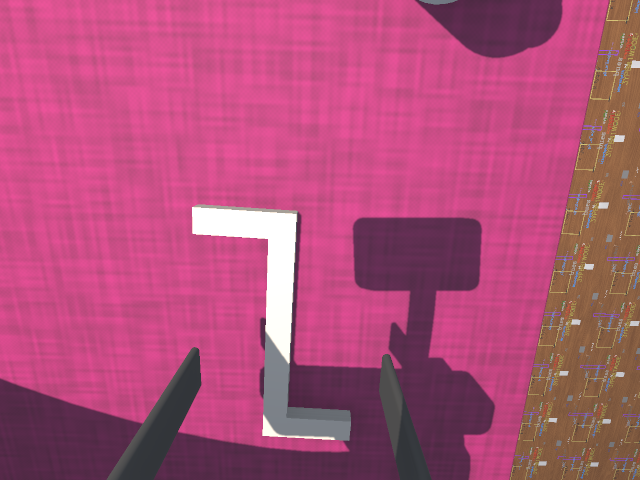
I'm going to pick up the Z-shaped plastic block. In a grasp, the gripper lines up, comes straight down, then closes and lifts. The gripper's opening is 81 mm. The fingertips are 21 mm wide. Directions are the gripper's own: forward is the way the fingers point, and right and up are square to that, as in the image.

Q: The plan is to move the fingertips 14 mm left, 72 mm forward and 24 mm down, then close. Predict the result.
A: It's held firmly, and lifts cleanly.
